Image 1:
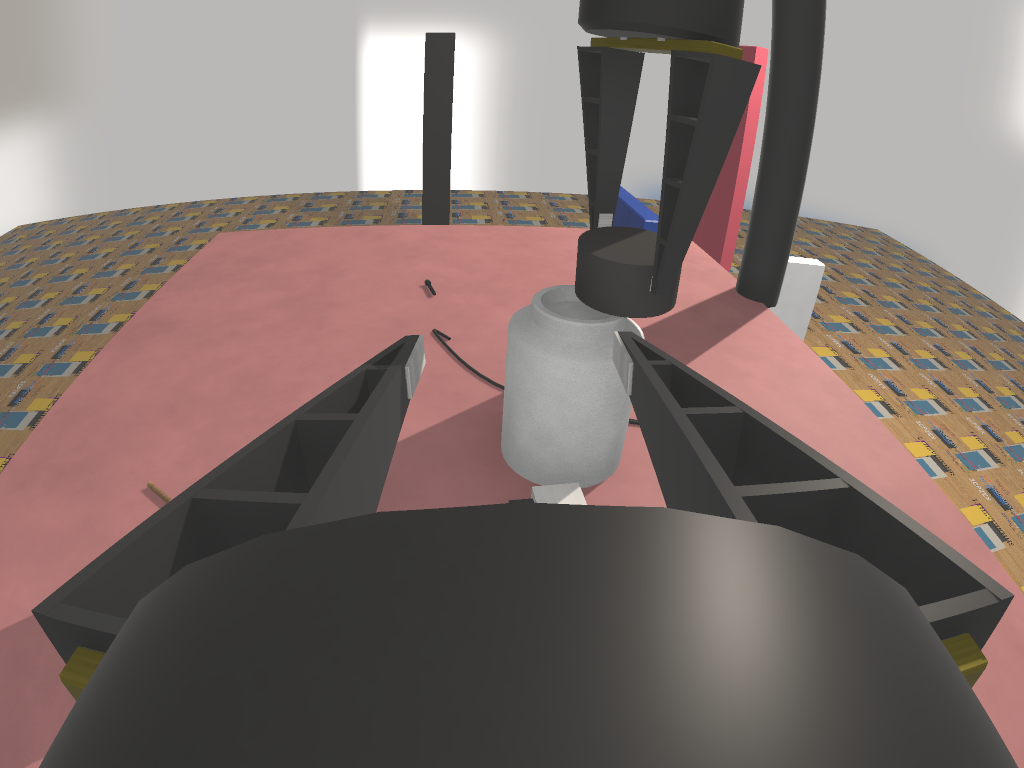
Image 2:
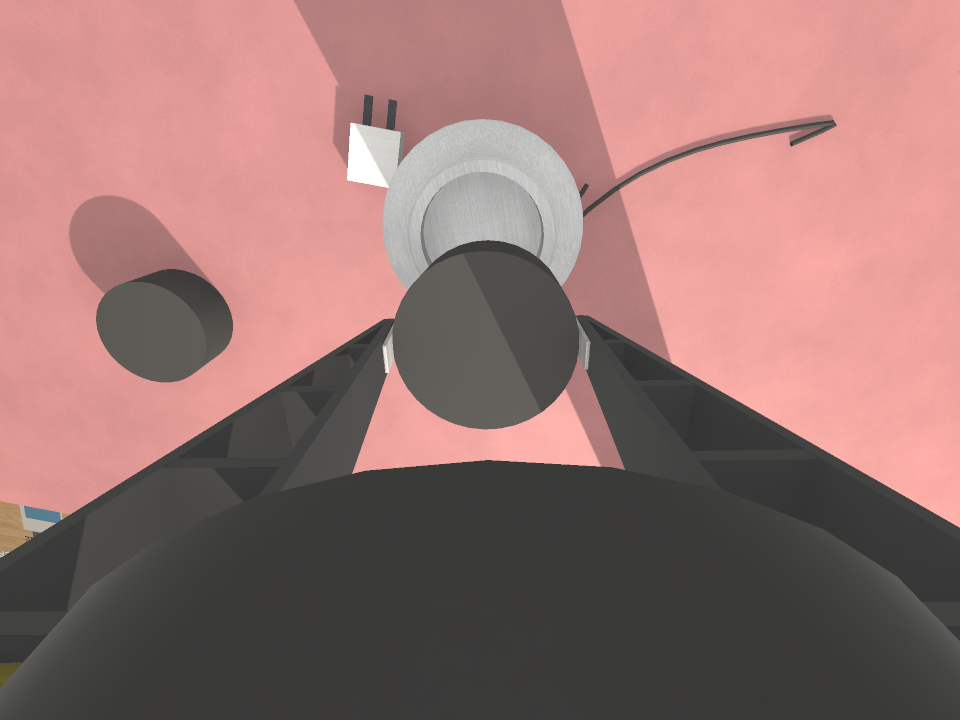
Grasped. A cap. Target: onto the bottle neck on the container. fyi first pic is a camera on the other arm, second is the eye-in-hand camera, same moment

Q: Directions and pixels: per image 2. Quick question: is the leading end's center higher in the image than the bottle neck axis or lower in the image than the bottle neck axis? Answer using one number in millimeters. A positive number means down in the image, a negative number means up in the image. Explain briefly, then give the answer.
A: Leading end at (487, 320), bottle neck at (482, 238)
Gap along the axis ≈ 2.1 mm
Pushed straight on, it lands at (487, 318)
Its miss has a component of 80.6 px down in the image
Scale that way ≈ 2.68 px/mm
Offset = 80.6 / 2.68 = 30.1 mm
Answer: +30.1
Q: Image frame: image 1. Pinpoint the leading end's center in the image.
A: (625, 293)
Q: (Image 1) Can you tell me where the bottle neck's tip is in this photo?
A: (580, 302)
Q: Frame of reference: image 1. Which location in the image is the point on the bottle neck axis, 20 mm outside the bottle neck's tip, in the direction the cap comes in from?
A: (584, 268)
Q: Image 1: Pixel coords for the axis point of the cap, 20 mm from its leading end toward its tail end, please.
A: (629, 262)
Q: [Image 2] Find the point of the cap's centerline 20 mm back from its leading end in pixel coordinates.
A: (486, 336)
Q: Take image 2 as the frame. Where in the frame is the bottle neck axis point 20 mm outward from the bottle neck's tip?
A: (481, 248)
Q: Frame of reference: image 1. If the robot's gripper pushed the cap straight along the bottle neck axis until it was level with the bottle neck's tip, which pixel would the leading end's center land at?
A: (625, 297)
